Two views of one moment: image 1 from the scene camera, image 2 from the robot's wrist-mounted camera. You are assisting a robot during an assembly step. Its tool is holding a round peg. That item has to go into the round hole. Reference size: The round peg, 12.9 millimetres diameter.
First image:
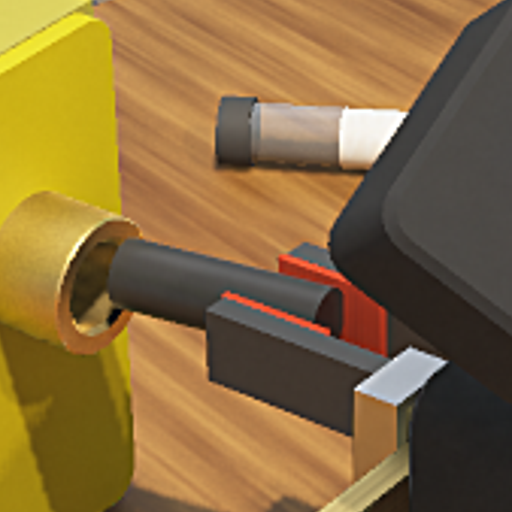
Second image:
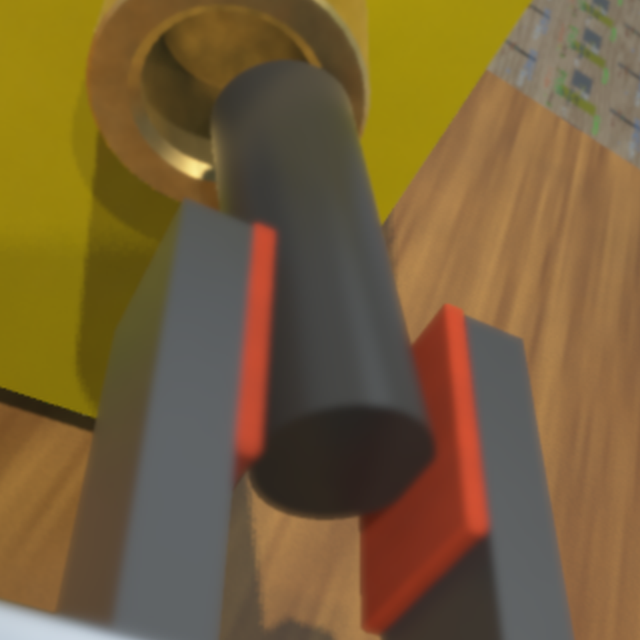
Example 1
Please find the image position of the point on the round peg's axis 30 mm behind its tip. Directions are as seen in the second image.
(325, 366)
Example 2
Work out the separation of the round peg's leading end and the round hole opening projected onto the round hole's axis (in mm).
1.2 mm
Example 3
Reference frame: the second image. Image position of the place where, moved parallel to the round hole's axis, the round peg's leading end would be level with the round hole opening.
(282, 115)
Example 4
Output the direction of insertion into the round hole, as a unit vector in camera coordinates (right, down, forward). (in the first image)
[-0.71, -0.25, 0.66]
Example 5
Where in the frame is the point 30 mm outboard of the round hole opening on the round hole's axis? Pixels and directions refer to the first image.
(241, 339)
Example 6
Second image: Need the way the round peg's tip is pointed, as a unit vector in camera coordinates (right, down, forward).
[-0.14, -0.76, 0.64]
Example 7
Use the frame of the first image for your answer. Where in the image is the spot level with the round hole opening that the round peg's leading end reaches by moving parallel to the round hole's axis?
(120, 270)
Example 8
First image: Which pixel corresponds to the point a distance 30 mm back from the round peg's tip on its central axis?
(279, 312)
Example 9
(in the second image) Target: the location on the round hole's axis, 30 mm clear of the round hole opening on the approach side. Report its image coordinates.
(198, 320)
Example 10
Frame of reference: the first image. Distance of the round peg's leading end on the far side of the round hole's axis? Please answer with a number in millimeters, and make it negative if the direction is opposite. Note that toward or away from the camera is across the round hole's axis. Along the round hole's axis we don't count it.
3.5
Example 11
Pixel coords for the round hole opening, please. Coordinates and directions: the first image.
(103, 286)
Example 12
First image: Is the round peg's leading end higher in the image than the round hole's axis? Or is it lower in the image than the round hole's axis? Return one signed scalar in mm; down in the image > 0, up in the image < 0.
-3.7
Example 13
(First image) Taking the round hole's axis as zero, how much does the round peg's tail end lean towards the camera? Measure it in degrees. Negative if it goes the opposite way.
-7
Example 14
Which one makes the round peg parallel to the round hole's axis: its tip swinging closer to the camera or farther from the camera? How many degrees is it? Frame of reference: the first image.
Farther, 7°
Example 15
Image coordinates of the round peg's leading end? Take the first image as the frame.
(125, 272)
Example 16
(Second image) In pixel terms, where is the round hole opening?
(228, 100)
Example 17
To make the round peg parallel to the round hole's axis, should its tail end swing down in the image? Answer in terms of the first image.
Yes
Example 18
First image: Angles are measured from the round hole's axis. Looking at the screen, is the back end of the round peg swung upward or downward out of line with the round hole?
upward
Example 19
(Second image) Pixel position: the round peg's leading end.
(281, 122)
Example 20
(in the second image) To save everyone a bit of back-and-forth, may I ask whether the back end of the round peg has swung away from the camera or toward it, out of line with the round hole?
Away
